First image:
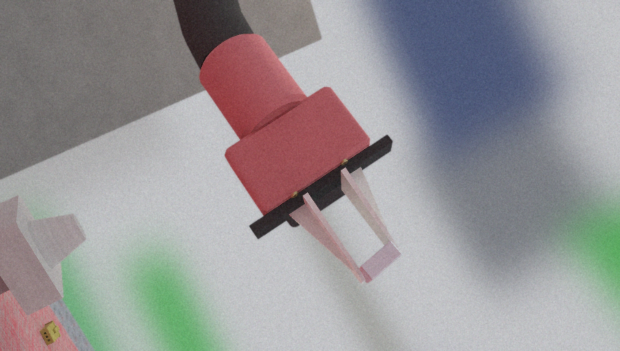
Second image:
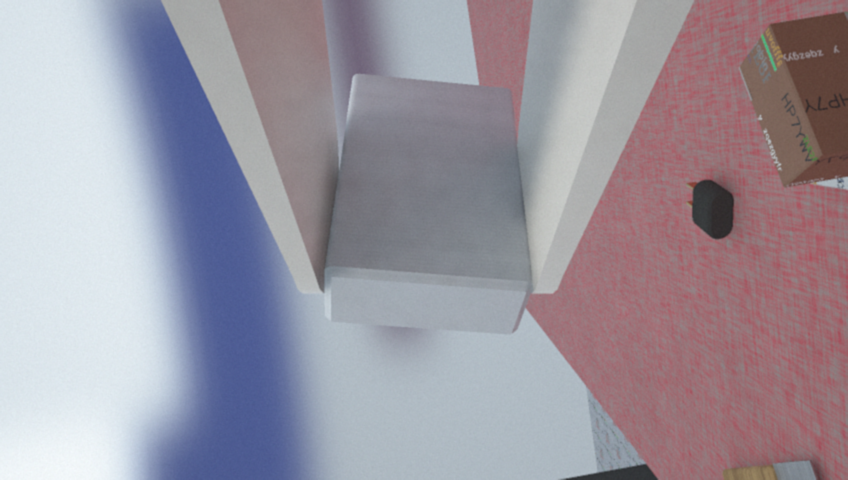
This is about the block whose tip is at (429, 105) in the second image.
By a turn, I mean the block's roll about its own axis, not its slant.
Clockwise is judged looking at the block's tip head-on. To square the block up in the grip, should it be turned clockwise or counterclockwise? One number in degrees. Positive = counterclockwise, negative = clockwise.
-6

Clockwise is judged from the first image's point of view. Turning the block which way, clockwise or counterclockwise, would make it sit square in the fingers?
clockwise

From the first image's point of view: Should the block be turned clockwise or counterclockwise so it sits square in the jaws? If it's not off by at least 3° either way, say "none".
clockwise
